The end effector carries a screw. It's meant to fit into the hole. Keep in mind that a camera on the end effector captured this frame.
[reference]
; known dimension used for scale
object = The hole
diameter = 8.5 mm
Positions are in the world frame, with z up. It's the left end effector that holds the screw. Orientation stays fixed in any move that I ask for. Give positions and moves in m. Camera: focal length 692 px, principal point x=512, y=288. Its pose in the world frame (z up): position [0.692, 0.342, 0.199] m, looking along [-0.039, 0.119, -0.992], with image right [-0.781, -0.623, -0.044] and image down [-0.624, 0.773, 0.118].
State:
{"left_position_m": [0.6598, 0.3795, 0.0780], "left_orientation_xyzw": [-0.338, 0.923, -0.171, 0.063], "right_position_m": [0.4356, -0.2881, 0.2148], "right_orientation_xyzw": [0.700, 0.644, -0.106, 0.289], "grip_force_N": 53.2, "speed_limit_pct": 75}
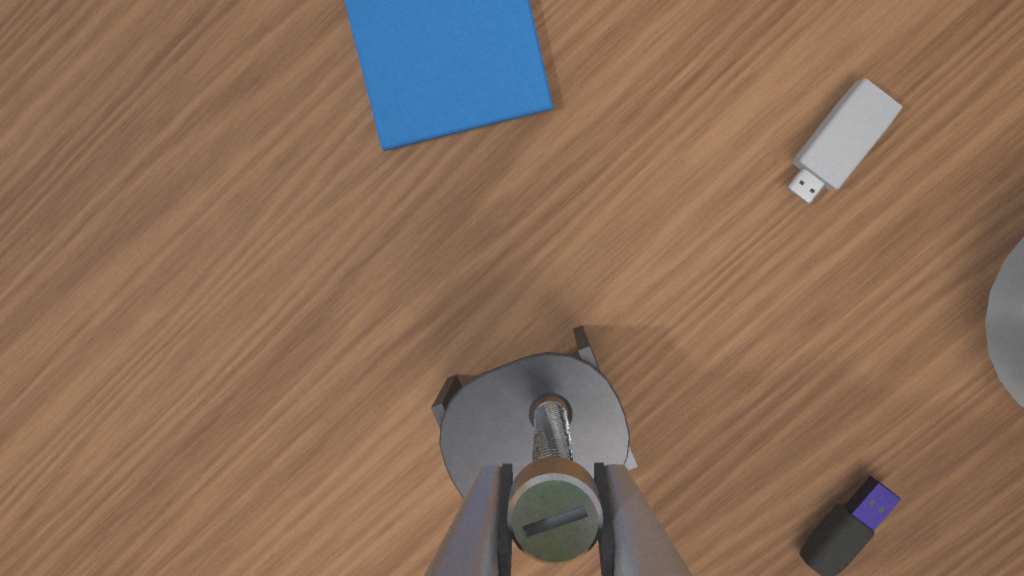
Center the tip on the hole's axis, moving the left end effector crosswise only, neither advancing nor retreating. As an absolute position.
[0.6586, 0.3810, 0.0780]
